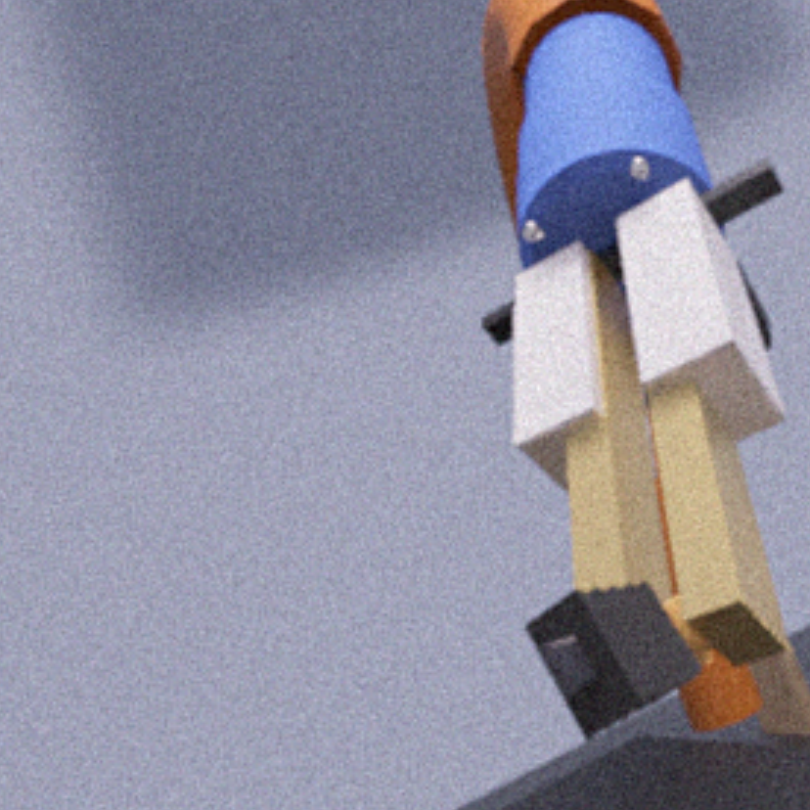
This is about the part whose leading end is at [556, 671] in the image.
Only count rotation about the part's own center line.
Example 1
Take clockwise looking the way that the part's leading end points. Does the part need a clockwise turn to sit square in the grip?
no
